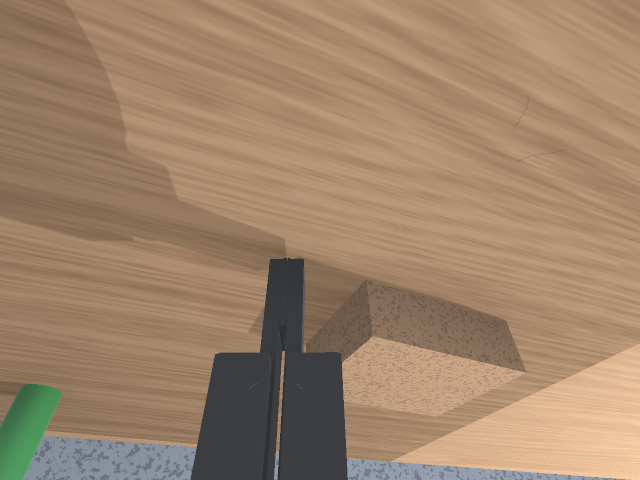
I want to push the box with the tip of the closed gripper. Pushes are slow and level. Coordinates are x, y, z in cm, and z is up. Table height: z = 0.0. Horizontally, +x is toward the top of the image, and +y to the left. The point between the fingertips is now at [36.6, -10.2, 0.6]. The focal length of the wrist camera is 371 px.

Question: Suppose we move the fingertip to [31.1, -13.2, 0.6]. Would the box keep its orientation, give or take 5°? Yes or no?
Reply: No

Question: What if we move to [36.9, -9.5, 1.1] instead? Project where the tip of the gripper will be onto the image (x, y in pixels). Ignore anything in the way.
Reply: [267, 281]

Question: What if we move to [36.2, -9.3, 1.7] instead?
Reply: [261, 305]
